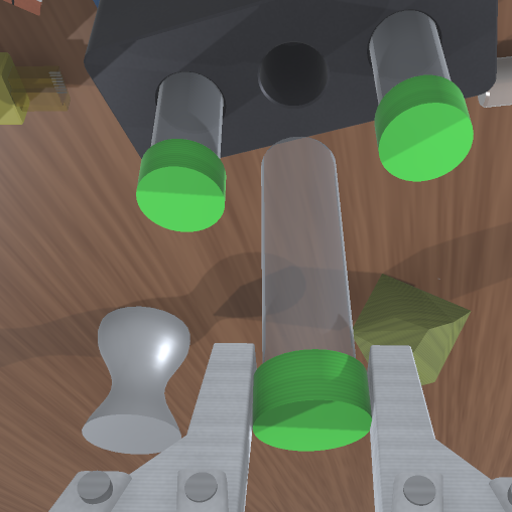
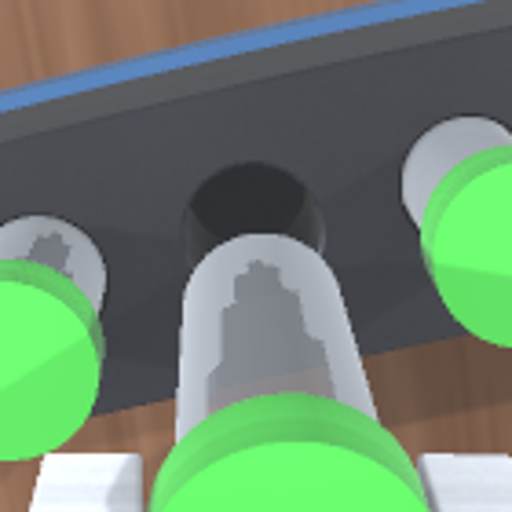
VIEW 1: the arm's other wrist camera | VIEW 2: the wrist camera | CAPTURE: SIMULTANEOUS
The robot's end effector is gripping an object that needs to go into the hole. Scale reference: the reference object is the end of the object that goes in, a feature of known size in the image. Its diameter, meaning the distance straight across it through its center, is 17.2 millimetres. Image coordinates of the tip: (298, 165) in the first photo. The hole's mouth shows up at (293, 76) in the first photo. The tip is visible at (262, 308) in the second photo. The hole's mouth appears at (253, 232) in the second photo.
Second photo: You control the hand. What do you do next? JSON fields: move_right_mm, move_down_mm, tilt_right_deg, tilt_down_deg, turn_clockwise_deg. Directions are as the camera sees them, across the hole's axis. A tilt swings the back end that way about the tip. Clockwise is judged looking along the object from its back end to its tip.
{"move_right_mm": 0.1, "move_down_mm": -0.3, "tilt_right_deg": 0, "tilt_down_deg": 0, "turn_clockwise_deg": 0}
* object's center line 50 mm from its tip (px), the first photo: (308, 346)
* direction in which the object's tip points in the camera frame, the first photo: [-0.05, -0.85, 0.52]
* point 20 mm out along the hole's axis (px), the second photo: (258, 271)
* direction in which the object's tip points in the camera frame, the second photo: [0.06, -0.40, 0.91]
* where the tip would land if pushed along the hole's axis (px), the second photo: (252, 234)
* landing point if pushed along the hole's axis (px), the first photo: (294, 75)
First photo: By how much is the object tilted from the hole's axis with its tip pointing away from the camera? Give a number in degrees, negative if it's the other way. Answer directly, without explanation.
0
